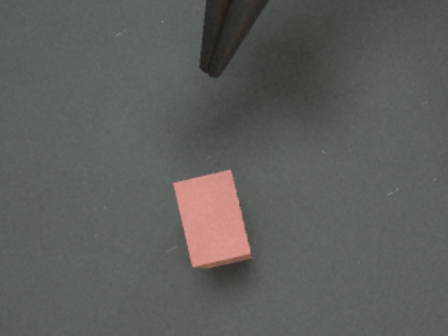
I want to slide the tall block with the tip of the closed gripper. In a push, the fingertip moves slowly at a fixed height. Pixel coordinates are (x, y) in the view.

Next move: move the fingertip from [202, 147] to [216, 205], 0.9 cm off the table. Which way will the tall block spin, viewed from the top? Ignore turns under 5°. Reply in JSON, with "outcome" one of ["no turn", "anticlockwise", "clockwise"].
{"outcome": "no turn"}

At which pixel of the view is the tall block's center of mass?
[217, 225]

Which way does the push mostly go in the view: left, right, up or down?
down
